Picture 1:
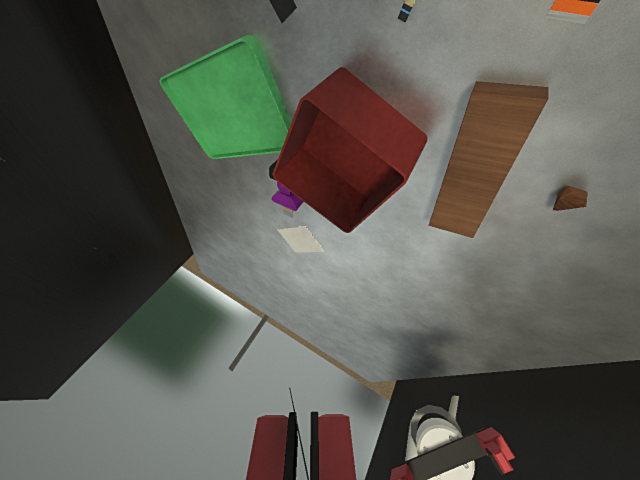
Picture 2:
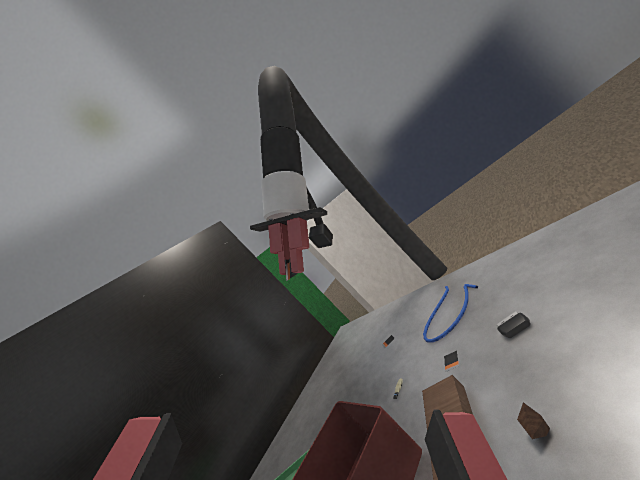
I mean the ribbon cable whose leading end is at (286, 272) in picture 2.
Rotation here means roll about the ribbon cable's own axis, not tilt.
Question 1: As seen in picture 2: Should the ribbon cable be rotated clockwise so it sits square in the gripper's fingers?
No

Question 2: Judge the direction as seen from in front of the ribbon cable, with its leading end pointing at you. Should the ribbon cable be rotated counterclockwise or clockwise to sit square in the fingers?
Counterclockwise
